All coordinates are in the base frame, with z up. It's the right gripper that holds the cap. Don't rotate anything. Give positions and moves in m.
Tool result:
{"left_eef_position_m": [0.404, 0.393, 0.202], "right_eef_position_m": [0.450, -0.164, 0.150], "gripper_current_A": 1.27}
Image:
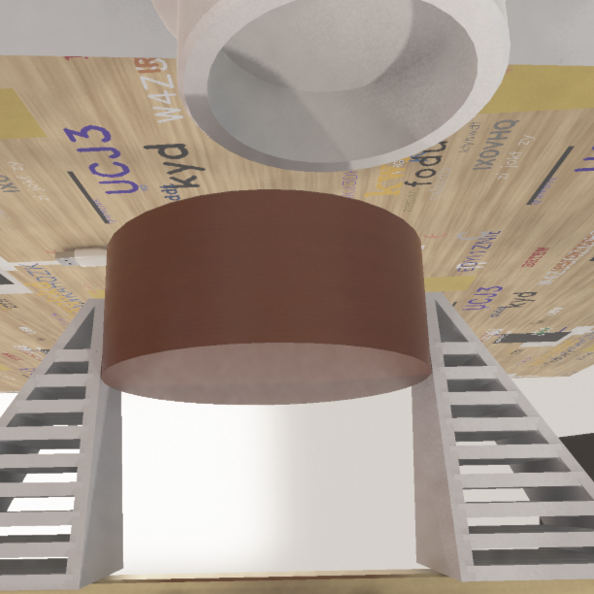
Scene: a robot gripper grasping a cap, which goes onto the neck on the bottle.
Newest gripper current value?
1.27 A
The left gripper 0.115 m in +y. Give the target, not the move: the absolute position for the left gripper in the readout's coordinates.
[0.404, 0.508, 0.202]
